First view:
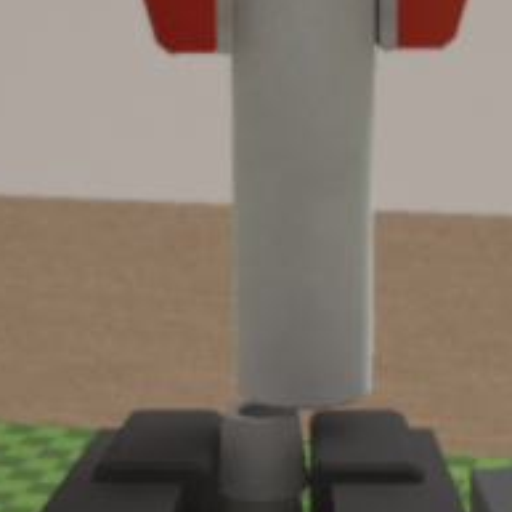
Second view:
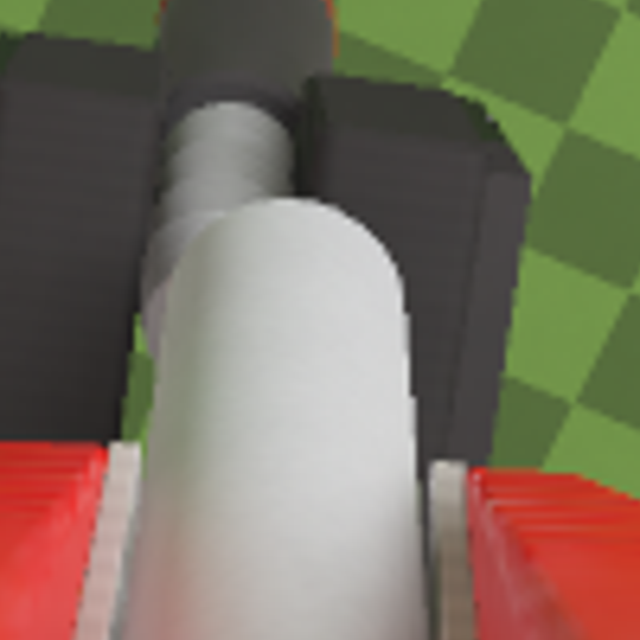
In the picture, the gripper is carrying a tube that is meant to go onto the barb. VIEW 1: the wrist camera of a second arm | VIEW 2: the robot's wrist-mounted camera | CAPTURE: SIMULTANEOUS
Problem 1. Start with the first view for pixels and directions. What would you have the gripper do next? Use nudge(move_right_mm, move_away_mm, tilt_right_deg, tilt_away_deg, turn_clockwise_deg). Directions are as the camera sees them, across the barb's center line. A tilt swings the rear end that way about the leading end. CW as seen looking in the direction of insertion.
nudge(-3.6, -1.8, -1, 0, 0)
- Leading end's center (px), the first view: (303, 389)
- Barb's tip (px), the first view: (260, 410)
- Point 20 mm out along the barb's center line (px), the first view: (255, 167)
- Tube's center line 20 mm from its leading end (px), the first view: (303, 148)
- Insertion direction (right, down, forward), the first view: [0.01, 0.96, 0.28]
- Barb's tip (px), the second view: (207, 328)
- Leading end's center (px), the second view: (284, 311)
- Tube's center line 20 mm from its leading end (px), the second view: (280, 468)
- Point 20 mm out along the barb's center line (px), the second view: (187, 482)
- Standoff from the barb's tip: 1.2 mm
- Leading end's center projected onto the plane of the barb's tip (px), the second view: (285, 302)
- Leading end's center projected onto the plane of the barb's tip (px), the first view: (303, 403)
